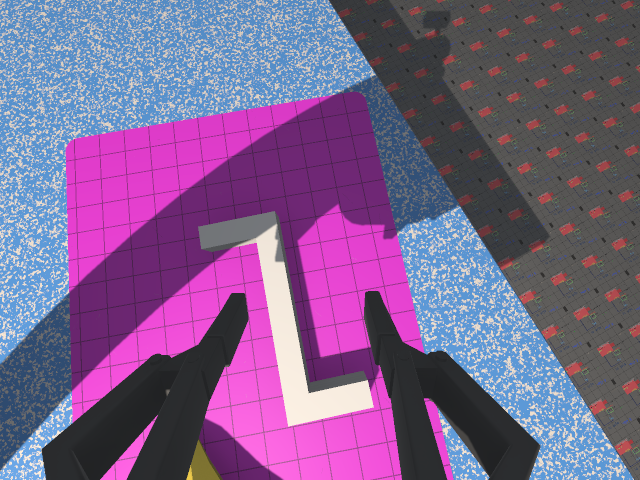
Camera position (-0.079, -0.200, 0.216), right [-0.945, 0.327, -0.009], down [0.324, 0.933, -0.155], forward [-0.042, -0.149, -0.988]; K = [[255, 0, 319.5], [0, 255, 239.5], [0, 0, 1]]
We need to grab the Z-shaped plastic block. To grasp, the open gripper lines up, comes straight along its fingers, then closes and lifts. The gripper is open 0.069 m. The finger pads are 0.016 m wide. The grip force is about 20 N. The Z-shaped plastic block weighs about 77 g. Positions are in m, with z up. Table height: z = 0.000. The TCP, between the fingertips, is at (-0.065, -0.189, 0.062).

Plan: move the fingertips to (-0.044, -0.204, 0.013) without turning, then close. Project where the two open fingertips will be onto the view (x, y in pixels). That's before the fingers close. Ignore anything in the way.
(235, 289) and (323, 288)

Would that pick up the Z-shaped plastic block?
Yes

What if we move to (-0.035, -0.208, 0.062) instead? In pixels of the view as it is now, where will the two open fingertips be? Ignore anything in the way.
(190, 292) and (306, 290)

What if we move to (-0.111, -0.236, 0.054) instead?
(297, 211) and (403, 209)

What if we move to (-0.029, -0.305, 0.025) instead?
(175, 175) and (262, 173)

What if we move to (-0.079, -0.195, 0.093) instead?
(252, 291) and (398, 289)
